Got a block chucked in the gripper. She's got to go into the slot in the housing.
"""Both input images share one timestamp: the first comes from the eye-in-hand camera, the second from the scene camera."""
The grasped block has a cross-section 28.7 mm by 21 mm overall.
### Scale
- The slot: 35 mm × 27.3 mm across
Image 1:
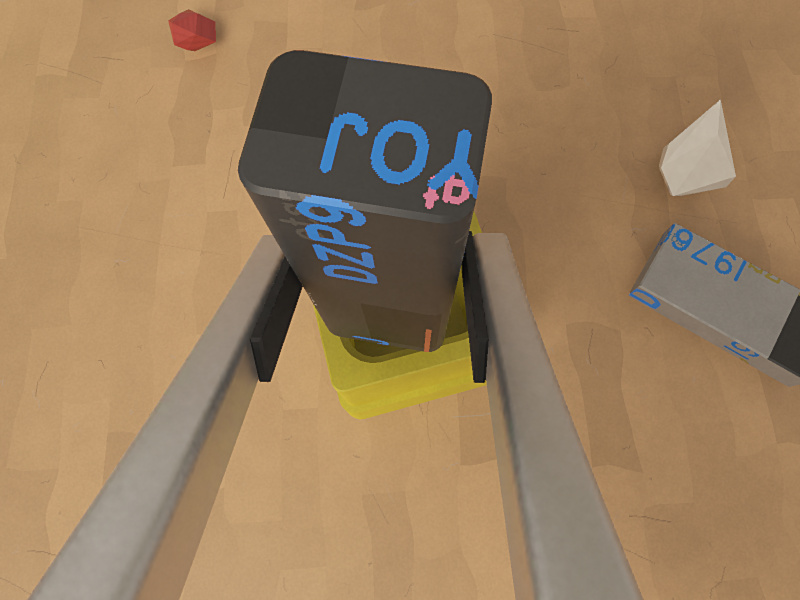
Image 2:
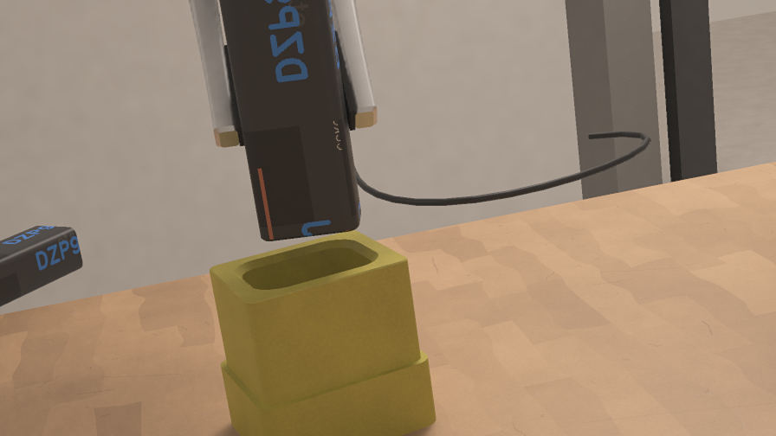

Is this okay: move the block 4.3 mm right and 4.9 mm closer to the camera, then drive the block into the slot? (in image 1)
No. That move goes the wrong way. Twist the block 26° counterclockwise, as seen from its tail end. Shift the block 4.3 mm right and 4.9 mm farther from the camera. Then push it straight in.
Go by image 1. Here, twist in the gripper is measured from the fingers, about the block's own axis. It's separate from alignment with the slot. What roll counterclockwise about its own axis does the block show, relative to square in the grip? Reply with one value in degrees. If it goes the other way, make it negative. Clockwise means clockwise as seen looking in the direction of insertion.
-10
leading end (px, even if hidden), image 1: (390, 303)
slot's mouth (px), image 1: (406, 294)
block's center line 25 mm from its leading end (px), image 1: (385, 266)
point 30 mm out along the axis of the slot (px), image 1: (404, 249)
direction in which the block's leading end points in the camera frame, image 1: [0.02, 0.30, 0.95]
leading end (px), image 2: (312, 226)
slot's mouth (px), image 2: (305, 263)
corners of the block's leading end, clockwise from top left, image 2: (270, 222), (359, 211), (357, 230), (262, 242)
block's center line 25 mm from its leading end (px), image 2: (298, 143)
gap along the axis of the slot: 9.0 mm
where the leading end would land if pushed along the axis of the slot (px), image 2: (317, 255)
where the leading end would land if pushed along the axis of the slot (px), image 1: (391, 313)
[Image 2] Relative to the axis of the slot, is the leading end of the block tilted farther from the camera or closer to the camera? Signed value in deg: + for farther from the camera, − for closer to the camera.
0
